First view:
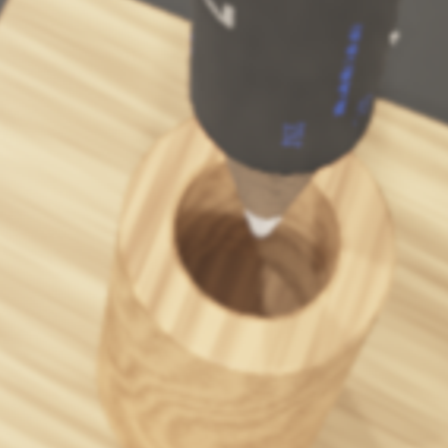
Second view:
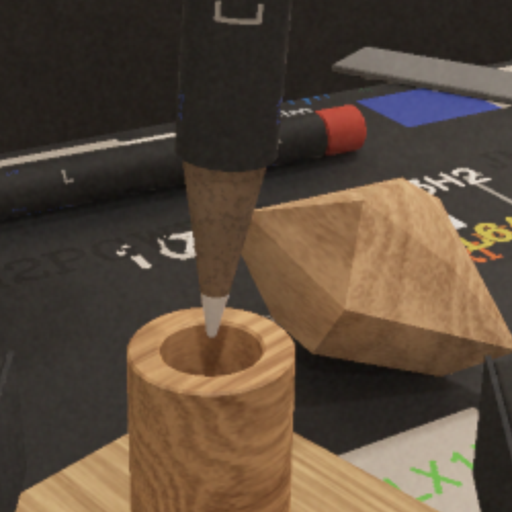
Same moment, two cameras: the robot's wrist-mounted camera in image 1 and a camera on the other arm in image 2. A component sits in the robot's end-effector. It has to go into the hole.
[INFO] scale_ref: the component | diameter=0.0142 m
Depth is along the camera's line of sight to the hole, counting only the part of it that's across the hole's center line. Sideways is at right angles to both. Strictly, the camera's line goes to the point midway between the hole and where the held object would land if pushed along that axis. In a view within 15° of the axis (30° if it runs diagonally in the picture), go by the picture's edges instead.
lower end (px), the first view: (261, 227)
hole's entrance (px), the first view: (258, 232)
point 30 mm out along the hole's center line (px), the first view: (305, 87)
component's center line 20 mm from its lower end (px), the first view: (274, 135)
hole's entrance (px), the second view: (211, 346)
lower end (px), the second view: (211, 334)
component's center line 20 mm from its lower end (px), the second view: (221, 210)
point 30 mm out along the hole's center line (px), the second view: (211, 156)
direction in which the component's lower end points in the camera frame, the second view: [-0.08, 0.93, 0.36]
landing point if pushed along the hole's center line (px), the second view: (211, 346)
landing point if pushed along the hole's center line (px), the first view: (258, 235)
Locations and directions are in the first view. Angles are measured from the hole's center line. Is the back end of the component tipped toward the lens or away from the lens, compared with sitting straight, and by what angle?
Toward the lens, 2°
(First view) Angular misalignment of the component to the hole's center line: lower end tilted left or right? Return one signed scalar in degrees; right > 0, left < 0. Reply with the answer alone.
4
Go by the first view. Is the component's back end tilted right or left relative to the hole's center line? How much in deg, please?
4° left
